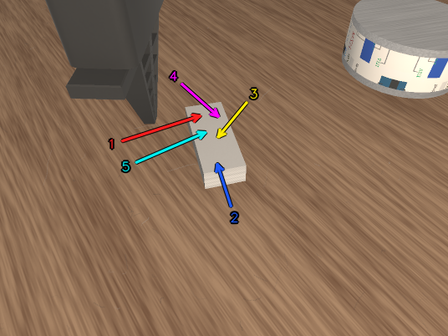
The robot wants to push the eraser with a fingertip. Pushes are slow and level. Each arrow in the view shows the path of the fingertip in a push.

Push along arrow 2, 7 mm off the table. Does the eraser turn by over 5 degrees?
No
